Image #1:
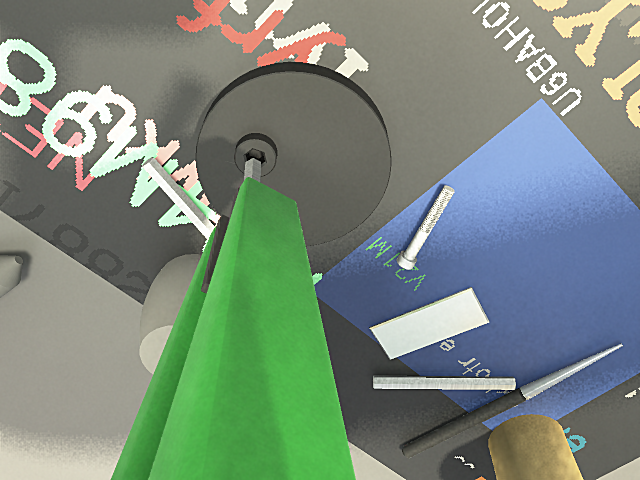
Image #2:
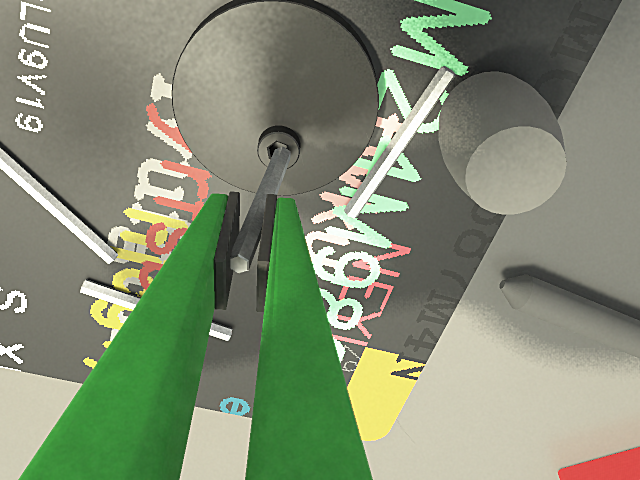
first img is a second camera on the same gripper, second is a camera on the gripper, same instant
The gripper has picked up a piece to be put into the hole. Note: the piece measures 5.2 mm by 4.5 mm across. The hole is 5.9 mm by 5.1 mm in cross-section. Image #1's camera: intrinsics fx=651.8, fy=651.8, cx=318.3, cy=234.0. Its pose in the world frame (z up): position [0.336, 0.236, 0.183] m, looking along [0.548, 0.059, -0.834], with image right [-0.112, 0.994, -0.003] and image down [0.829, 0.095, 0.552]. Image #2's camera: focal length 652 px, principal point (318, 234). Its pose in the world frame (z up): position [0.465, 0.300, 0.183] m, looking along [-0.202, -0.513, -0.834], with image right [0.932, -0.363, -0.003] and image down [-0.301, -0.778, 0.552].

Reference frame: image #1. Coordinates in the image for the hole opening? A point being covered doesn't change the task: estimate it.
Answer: (255, 159)
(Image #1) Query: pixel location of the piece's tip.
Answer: (253, 165)
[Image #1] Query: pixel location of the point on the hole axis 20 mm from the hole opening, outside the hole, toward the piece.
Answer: (248, 193)
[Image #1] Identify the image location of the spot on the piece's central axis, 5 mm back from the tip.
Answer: (253, 172)
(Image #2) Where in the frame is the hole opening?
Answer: (278, 152)
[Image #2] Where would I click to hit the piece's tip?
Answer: (282, 154)
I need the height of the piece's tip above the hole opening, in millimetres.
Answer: 1.7 mm
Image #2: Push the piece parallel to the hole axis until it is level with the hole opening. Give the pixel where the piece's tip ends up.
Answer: (283, 151)
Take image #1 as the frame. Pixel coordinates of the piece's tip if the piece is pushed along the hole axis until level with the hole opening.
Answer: (253, 163)
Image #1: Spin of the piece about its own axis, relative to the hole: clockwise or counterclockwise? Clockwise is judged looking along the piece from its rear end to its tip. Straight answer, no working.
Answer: Clockwise
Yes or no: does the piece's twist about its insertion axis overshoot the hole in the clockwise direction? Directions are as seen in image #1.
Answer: Yes
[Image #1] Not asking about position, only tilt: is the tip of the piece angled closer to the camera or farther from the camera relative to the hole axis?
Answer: Farther
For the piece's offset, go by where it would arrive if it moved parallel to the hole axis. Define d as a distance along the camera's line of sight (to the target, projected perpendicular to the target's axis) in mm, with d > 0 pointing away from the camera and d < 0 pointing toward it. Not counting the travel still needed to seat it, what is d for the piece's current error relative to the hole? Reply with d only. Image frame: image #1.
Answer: 1.3
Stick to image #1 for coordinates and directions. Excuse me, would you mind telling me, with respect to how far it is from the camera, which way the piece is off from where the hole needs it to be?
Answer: Too far from the camera
